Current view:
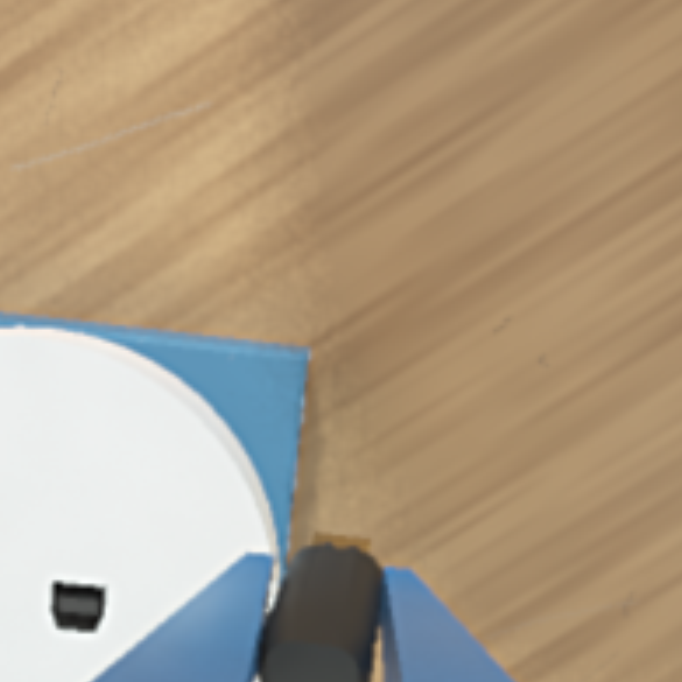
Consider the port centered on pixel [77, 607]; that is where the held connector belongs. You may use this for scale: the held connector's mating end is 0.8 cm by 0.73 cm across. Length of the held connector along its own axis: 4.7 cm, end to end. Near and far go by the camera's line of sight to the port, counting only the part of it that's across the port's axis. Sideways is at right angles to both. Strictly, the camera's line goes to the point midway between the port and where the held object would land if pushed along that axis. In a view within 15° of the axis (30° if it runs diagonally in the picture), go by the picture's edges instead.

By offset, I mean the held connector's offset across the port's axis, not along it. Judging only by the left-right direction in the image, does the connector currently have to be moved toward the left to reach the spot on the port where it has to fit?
Yes

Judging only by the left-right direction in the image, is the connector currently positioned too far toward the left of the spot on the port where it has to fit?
No

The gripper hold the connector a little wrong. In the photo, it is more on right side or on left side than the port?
Right side

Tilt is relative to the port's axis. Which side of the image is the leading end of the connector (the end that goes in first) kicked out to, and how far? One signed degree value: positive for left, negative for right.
-4°

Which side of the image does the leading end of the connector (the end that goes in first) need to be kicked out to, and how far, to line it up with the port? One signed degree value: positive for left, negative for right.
4°

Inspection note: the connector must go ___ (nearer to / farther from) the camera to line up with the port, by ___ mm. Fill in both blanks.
Farther from, 24.2 mm

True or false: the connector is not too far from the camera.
True

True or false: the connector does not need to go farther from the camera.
False
